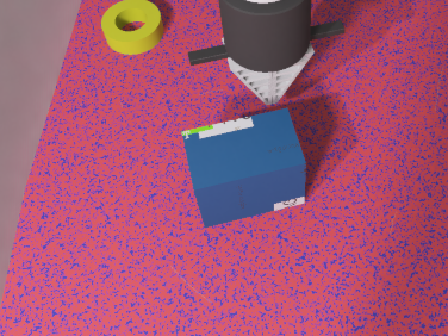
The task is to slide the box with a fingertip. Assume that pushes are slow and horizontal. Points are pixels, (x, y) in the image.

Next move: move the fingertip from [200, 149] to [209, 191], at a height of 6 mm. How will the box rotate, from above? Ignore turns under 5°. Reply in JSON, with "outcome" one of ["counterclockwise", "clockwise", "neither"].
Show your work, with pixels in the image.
In the image, it goes mostly down.
The center of mass is at [245, 168]. Projected to the push's height, it's at [247, 184].
The push's line passes left of the center of mass.
Pushing down, left of the center of mass, turns it counterclockwise.
Answer: {"outcome": "counterclockwise"}
